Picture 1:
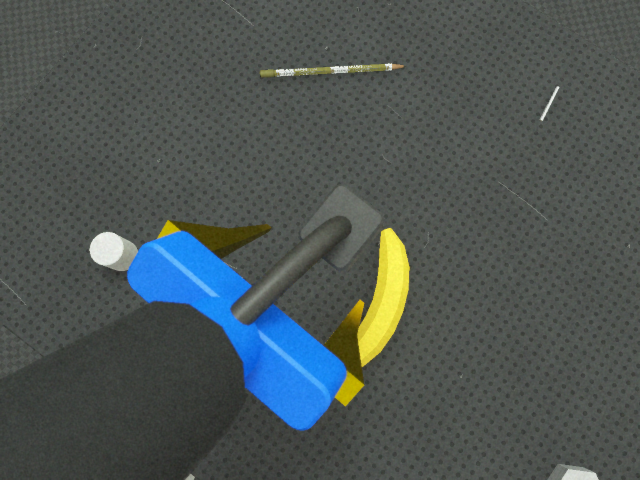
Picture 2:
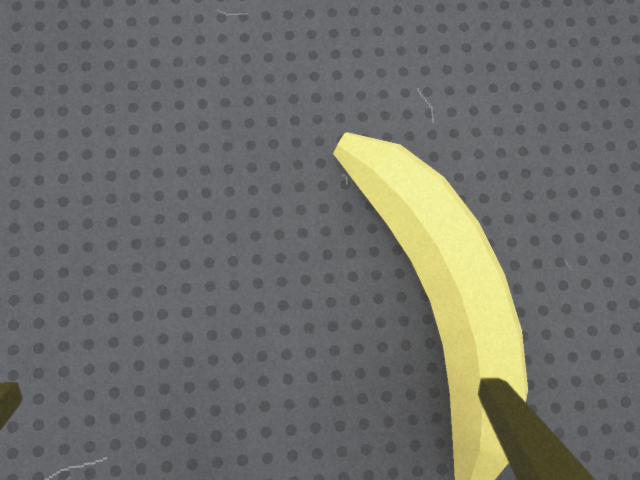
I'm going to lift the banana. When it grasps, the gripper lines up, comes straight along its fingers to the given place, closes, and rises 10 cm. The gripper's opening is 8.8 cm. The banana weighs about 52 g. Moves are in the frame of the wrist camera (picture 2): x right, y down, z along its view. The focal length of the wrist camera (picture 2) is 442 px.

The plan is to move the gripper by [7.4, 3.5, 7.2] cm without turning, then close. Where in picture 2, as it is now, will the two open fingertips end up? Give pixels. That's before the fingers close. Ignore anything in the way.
[369, 419] and [613, 416]

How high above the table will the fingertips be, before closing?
0.5 cm

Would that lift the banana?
Yes.
